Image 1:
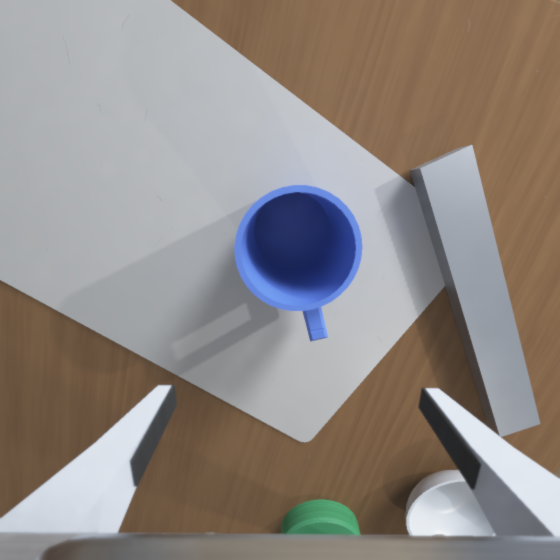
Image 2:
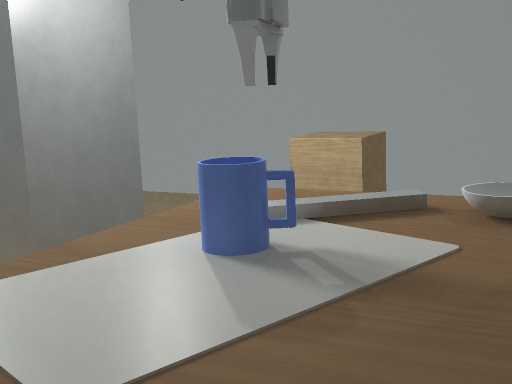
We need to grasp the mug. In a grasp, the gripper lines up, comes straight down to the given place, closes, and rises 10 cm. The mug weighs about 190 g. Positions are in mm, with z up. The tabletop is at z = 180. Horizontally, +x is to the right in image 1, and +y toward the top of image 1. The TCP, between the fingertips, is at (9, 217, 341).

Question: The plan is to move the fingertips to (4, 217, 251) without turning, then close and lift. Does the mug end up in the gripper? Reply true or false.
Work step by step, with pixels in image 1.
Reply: Open fingertips: (216, 300) and (347, 302)
Their height above the table: 71 mm
Way in: clear.
The fingers overlap it by 18 mm from their tips.
Width at the pads: 19 mm
Once gripped, the pads press on it head-on.
Weight: about 190 g
Center of mass: (296, 246), 28 mm horizontally from the middle of where it's gripped
The pads can hold that.
Answer: true

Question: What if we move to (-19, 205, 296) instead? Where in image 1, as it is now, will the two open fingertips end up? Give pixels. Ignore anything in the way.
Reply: (153, 354) and (319, 356)

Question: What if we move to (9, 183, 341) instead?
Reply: (185, 472) and (407, 474)
